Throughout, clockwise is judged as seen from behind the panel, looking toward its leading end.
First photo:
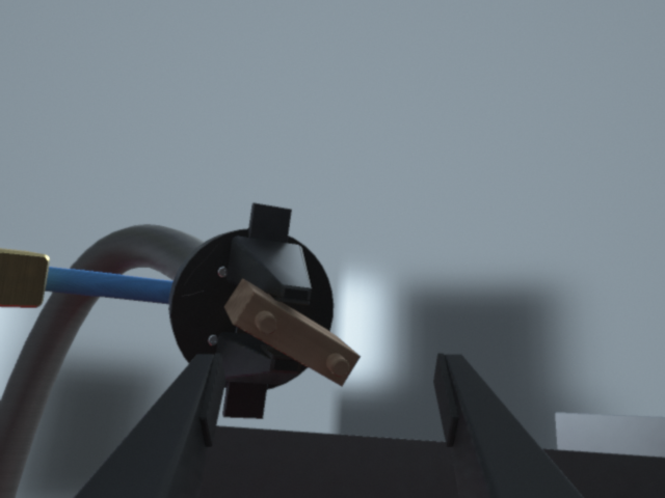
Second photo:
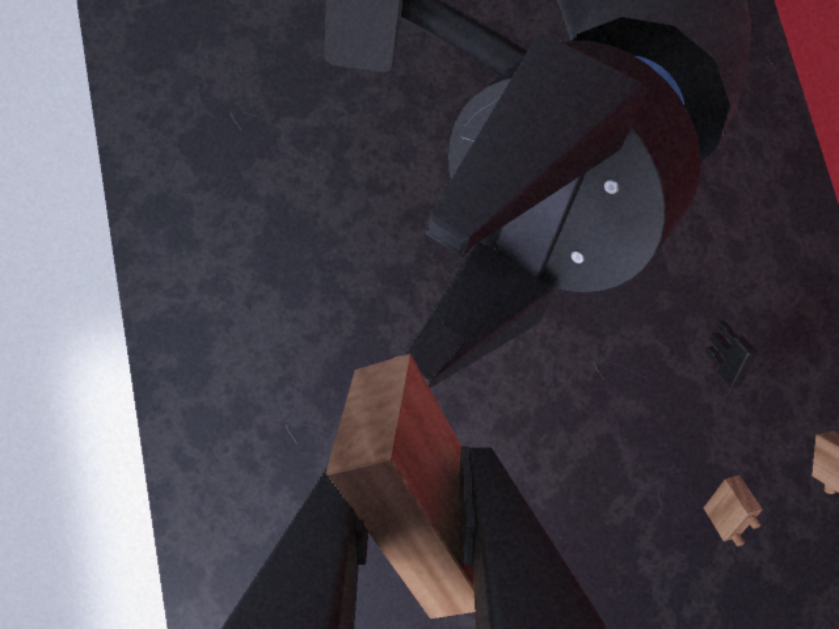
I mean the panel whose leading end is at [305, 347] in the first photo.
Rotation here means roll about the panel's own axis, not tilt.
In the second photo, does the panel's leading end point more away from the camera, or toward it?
away
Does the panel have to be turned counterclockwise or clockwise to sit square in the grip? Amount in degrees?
clockwise, 24 degrees
